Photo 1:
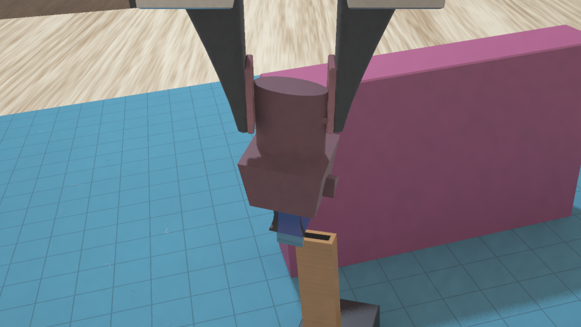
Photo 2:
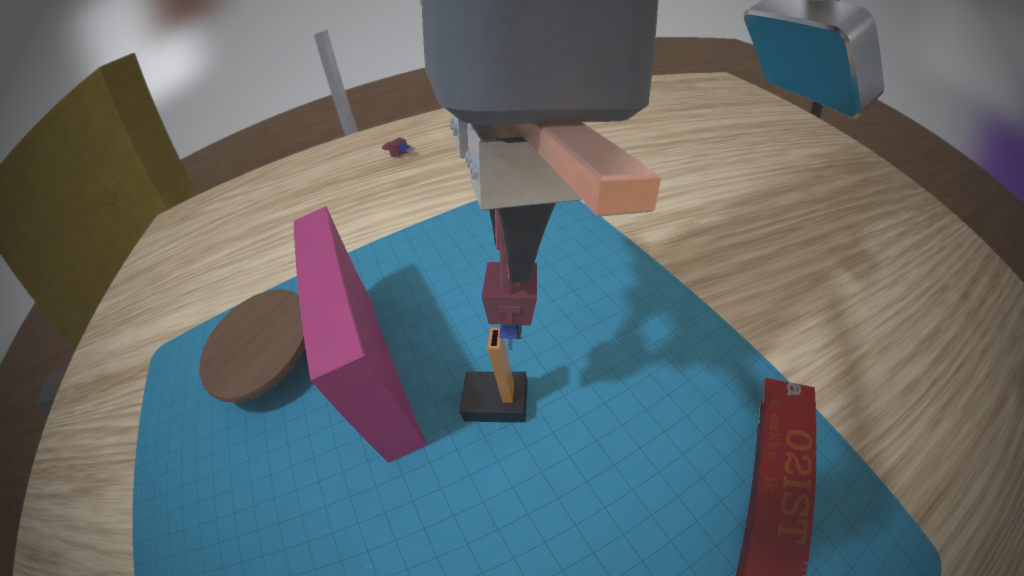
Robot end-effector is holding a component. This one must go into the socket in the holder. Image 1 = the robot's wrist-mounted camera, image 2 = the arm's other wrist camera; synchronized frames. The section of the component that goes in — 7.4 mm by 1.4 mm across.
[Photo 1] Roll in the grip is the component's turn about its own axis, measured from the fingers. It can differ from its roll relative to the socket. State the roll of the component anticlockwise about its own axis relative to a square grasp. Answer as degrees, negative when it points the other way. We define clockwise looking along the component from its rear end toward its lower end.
-17
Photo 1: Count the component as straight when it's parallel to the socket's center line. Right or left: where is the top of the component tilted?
right
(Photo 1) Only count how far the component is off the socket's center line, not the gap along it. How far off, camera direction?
5.2 mm too close to the camera.
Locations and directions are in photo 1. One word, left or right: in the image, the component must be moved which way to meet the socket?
right
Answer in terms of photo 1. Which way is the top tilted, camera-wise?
Toward the camera.
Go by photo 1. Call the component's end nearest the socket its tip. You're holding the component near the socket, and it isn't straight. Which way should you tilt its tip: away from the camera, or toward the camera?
toward
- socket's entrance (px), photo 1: [315, 236]
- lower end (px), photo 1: [290, 243]
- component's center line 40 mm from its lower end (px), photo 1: [290, 122]
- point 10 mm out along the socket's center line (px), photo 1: [313, 207]
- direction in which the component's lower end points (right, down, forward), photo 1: [0.00, 0.79, 0.62]
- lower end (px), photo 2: [510, 343]
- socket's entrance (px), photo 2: [494, 337]
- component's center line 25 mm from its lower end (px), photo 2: [510, 295]
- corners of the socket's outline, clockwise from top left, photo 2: [492, 330], [498, 330], [496, 346], [490, 346]
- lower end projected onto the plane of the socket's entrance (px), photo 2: [511, 347]
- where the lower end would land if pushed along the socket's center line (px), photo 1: [291, 249]
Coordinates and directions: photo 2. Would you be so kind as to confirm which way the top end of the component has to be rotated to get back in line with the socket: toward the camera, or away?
Toward
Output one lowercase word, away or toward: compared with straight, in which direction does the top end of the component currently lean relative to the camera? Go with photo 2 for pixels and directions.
away
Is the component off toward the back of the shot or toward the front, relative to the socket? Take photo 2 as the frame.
Toward the front
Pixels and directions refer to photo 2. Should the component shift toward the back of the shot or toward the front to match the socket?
Toward the back
